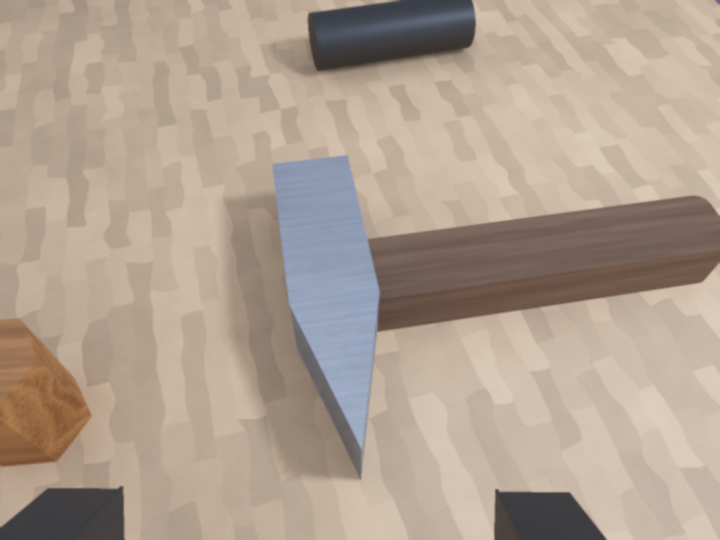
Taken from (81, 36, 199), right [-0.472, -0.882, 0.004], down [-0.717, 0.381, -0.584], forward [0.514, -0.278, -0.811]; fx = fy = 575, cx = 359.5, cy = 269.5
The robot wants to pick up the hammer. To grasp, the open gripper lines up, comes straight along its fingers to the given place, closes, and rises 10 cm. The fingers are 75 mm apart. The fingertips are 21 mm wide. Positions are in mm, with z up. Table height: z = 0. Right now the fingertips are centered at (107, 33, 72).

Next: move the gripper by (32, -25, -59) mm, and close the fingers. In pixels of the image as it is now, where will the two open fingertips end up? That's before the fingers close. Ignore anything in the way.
(235, 440) and (463, 441)

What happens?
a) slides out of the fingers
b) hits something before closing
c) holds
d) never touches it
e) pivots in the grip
e

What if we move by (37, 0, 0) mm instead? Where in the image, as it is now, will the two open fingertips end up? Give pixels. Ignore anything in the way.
(84, 388) and (402, 391)

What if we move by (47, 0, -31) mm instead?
(117, 403) and (376, 405)

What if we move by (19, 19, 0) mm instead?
(12, 494) and (366, 497)

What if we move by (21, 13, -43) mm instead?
(109, 520) and (380, 522)

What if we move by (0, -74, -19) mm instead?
(423, 410) and (705, 412)

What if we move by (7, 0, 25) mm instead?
(67, 466) and (495, 469)
